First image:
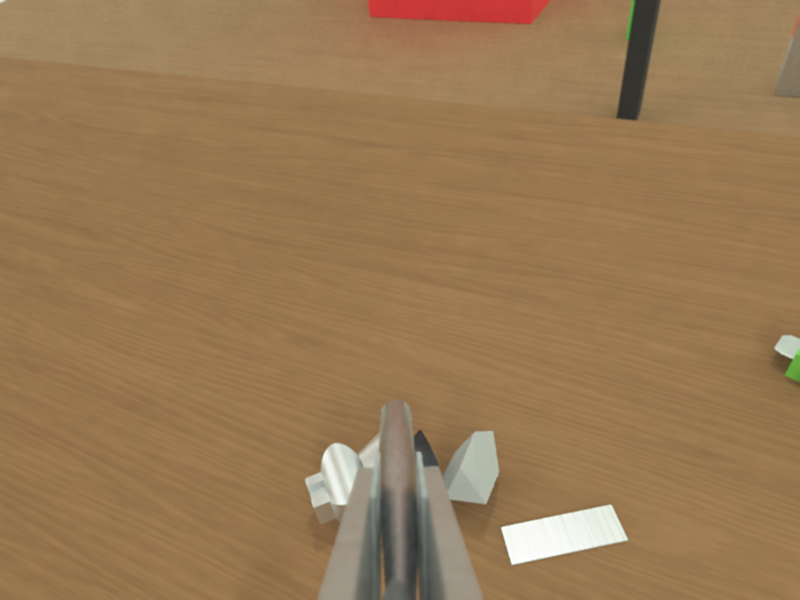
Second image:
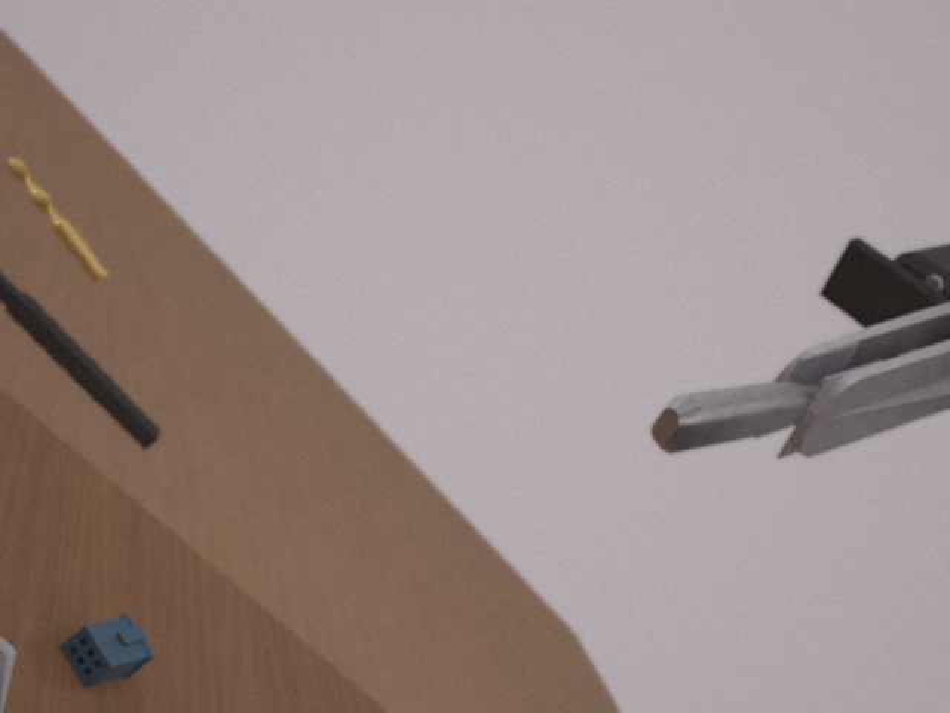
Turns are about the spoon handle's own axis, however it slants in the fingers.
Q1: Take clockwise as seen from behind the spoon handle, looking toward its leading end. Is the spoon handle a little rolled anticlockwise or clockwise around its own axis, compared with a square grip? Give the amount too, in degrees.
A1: anticlockwise, 5°
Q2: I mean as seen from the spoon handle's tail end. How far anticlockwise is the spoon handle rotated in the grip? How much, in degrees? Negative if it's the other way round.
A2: 5
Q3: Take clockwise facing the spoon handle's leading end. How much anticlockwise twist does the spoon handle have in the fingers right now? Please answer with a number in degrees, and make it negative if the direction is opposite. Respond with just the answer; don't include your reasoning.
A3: -5
